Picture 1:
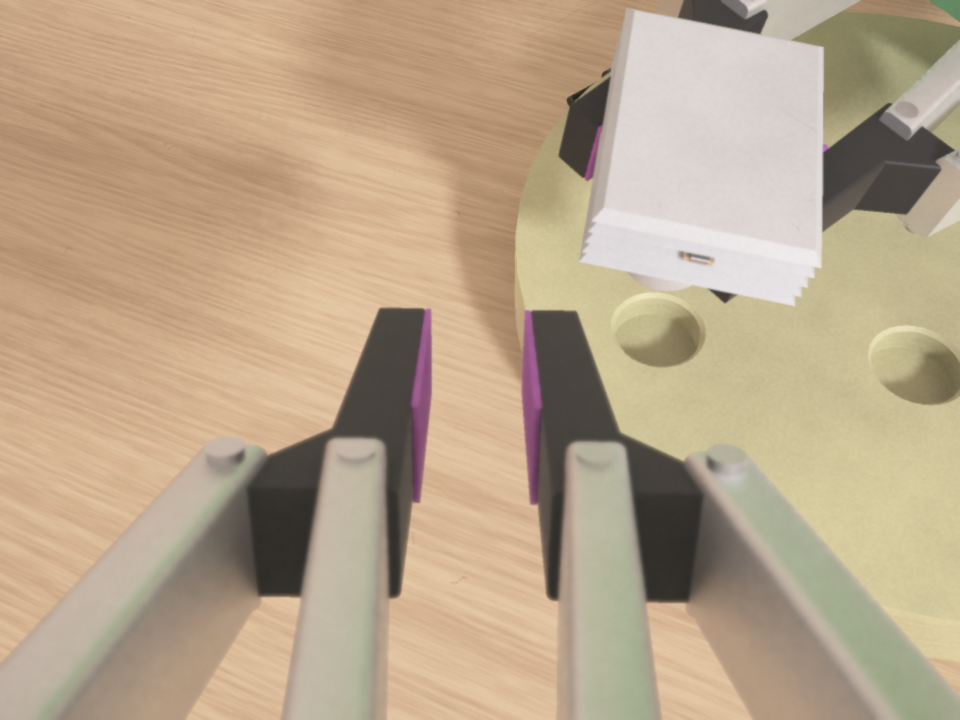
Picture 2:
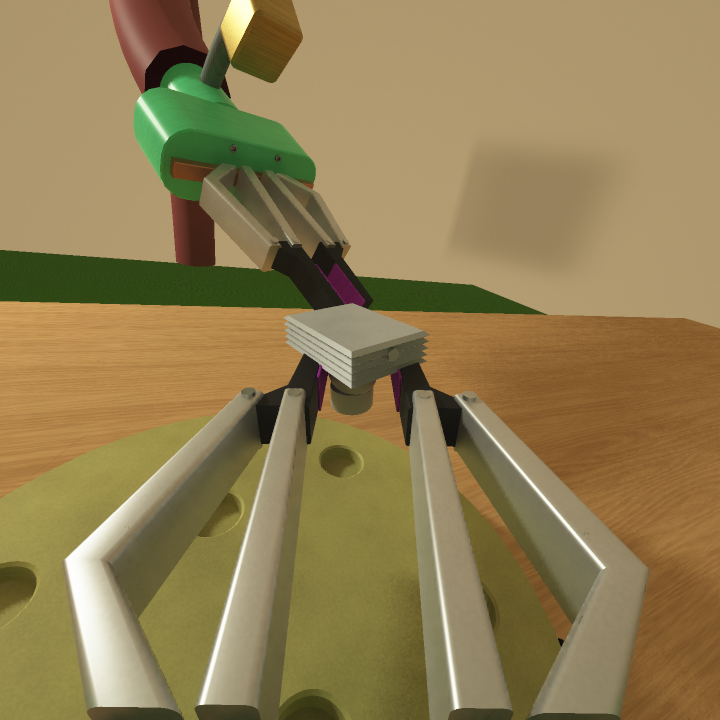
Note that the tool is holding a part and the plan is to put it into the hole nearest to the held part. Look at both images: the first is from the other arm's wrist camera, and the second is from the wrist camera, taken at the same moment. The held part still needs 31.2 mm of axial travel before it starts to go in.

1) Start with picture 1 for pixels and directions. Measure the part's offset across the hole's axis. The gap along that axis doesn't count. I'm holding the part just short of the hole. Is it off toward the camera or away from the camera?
It's off toward the camera.

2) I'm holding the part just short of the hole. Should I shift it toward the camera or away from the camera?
I should shift it away from the camera.

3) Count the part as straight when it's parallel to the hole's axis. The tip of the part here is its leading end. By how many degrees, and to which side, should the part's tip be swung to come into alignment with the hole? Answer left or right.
7 degrees, right

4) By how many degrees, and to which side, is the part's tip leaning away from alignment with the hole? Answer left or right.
7 degrees, left

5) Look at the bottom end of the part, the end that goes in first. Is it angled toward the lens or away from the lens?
away

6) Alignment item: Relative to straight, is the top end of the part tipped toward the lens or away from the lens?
The top end is tipped 5° toward the lens.
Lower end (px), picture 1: (661, 254)
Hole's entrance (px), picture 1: (658, 328)
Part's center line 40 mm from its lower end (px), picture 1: (716, 125)
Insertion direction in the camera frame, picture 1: [0.02, 0.58, 0.82]
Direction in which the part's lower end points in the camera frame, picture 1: [-0.08, 0.48, 0.87]
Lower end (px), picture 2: (351, 403)
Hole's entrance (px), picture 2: (341, 460)
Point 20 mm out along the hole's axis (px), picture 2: (347, 428)
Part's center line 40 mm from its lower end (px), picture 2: (352, 324)
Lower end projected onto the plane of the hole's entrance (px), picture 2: (342, 453)
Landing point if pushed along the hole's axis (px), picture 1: (643, 339)
